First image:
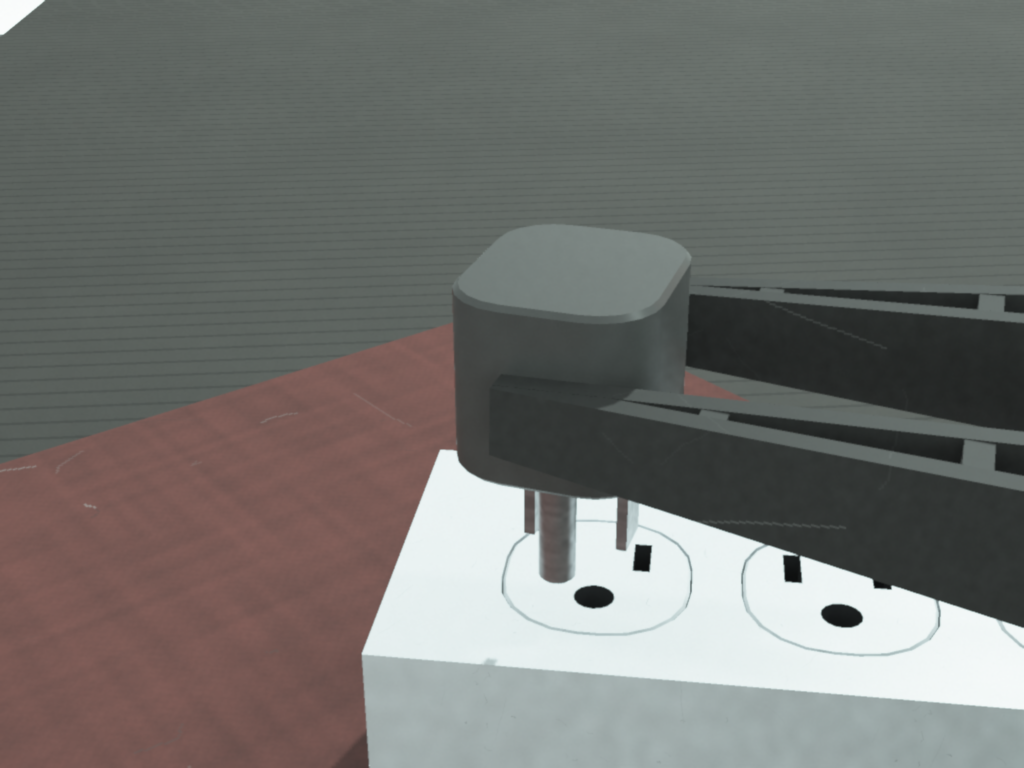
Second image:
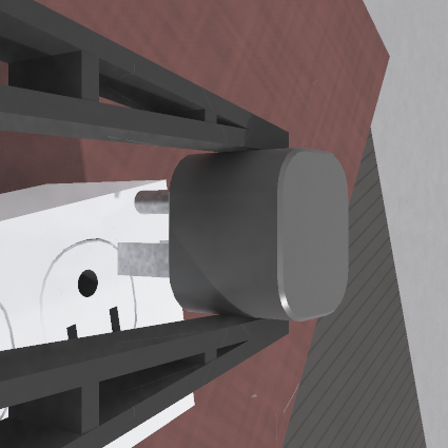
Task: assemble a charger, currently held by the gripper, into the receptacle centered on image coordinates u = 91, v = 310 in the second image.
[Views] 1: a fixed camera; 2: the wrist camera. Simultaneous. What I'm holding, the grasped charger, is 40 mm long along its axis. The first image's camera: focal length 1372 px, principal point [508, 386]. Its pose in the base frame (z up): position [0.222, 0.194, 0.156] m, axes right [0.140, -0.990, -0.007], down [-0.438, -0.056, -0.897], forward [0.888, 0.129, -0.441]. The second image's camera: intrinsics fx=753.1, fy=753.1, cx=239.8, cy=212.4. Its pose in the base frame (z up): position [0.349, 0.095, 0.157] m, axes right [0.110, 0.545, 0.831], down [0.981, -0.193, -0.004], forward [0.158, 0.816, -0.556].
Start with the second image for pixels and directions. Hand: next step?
Turn the charger 11.1° counterclockwise, as seen from its tail end. Shift the charger 16.7 mm toward the bottom of the picture and 2.5 mm to the far side. Then push it straight in.
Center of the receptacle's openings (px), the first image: [597, 573]
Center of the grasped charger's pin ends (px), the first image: [570, 552]
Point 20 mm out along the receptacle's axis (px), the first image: [600, 455]
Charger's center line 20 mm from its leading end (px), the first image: [572, 417]
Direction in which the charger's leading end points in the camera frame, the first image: [0.01, 0.90, 0.44]
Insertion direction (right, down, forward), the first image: [0.01, 0.90, 0.44]
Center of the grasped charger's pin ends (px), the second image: [140, 231]
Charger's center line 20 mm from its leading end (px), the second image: [221, 232]
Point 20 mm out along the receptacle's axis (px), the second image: [164, 316]
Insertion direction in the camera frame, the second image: [-0.83, 0.00, 0.56]
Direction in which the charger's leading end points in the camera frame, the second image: [-0.83, 0.00, 0.56]
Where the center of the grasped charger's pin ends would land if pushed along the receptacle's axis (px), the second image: [89, 230]
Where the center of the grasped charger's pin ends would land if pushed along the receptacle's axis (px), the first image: [568, 640]
